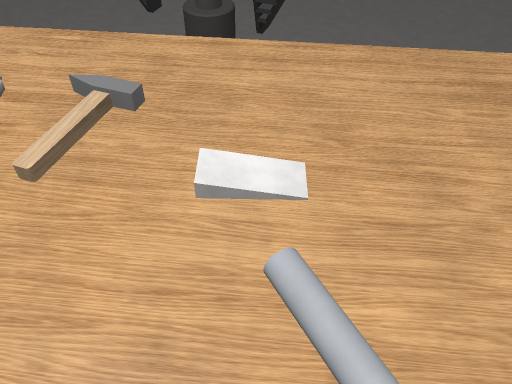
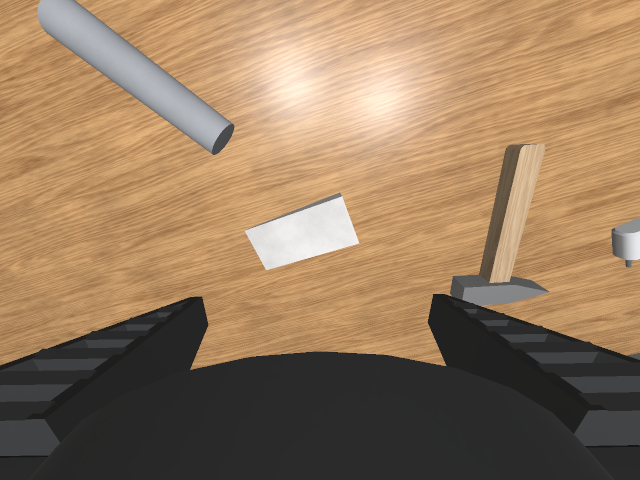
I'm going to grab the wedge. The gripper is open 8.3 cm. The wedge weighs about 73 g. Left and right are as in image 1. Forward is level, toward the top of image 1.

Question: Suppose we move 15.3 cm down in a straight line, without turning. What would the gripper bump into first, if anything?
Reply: Nothing
